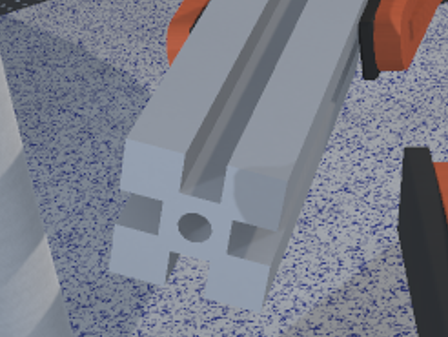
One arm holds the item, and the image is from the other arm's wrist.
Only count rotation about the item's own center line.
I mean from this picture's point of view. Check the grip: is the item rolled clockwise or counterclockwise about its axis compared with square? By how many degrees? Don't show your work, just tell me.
18° clockwise

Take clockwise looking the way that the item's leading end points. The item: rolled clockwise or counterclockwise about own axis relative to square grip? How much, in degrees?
18° counterclockwise

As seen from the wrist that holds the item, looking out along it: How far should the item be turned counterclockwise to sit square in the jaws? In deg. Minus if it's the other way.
-18
